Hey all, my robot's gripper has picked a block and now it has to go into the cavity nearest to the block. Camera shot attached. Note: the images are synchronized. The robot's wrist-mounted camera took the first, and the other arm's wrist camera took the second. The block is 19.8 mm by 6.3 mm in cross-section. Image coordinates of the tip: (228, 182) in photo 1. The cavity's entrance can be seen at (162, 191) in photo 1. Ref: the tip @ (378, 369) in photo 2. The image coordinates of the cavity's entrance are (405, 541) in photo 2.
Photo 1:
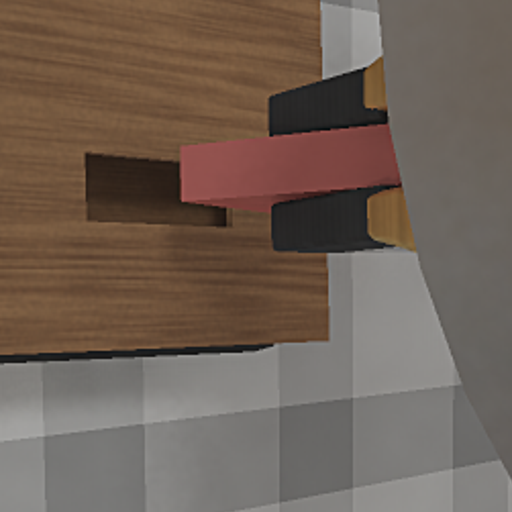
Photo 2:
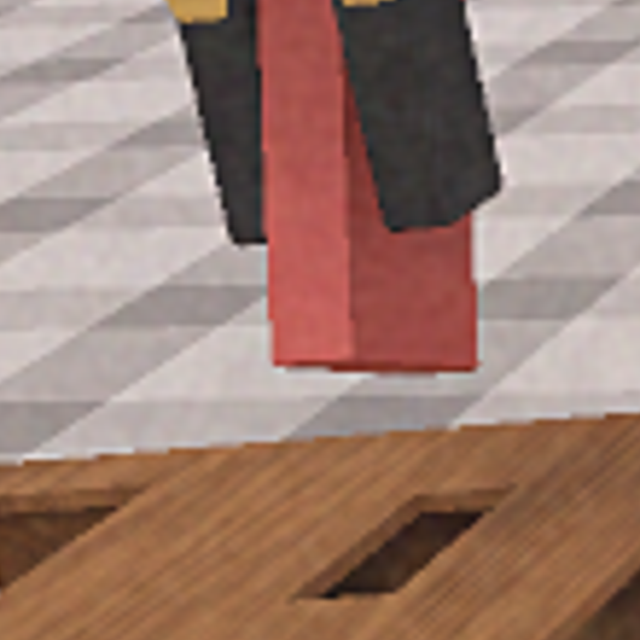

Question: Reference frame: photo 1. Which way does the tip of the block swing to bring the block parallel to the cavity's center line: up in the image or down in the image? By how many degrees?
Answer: Down, 5.7 degrees
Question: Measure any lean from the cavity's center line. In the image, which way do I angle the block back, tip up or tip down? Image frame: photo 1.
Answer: Tip down
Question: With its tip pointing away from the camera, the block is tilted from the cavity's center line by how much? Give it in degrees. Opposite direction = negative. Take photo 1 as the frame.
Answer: -19.7
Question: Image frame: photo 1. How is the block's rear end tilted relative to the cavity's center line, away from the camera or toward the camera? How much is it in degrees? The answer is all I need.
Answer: Away, 19.7 degrees
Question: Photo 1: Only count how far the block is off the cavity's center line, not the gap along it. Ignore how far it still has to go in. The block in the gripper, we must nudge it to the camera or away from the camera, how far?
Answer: To the camera, 1 mm.
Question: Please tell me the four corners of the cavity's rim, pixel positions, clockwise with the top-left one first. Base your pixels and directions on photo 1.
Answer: (84, 151), (231, 164), (233, 227), (86, 221)
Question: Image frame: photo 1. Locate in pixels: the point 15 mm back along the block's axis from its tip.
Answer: (334, 173)
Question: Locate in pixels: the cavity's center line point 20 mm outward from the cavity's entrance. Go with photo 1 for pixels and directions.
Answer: (251, 172)
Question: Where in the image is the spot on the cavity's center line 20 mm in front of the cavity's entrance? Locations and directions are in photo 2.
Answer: (345, 287)
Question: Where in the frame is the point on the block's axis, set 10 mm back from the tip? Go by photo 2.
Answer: (373, 235)
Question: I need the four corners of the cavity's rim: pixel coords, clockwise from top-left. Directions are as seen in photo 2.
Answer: (284, 601), (415, 494), (518, 486), (394, 594)
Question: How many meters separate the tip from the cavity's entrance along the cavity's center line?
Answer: 0.013 m
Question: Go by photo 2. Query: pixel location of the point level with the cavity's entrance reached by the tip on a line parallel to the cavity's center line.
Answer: (417, 534)
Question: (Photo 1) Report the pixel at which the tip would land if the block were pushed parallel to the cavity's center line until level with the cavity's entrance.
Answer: (172, 194)
